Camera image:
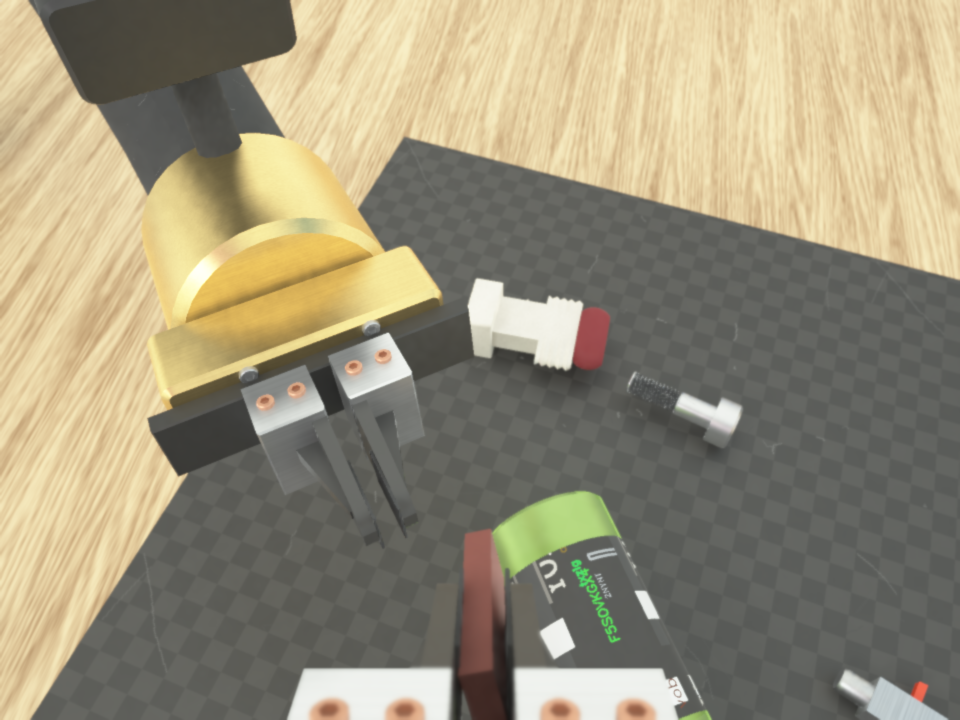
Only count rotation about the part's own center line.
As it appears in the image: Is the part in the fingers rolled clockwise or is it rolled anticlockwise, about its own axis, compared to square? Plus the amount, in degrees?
13° anticlockwise
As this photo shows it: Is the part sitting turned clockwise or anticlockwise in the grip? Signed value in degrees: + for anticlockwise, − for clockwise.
13
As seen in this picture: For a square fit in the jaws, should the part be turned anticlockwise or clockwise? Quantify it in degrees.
13° clockwise
